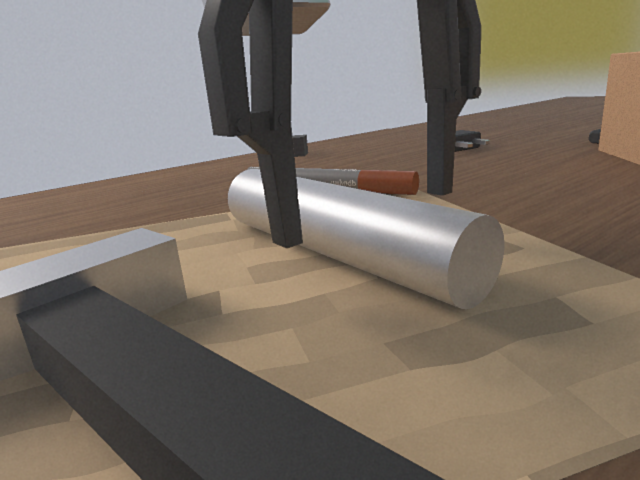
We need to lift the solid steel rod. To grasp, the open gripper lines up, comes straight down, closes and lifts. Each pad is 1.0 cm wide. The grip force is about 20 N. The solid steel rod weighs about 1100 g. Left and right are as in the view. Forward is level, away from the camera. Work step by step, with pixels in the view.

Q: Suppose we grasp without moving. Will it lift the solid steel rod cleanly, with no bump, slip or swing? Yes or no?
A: Open fingertips: [295, 240] and [434, 194]
Their height above the table: 2.5 cm
Way in: clear.
The fingers overlap it by 0.9 cm from their tips.
They meet a corner or a slope.
That's too steep for friction to hold.
Answer: No
